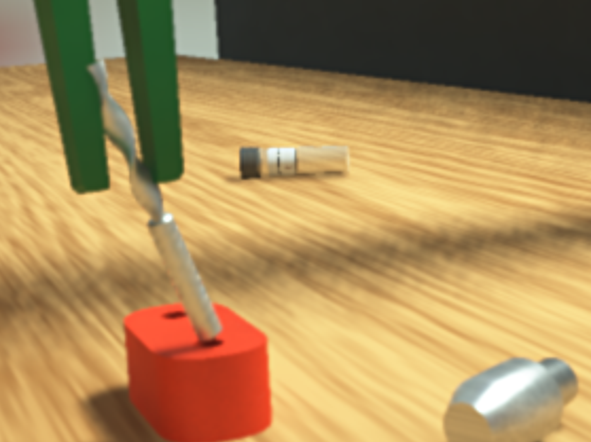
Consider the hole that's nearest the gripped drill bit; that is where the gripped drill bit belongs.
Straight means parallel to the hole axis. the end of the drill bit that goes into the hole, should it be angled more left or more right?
left

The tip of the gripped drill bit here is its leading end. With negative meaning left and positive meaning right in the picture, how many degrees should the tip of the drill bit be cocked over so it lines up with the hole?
-19°

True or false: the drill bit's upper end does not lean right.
true

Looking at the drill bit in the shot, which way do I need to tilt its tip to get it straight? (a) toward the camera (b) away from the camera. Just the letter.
a
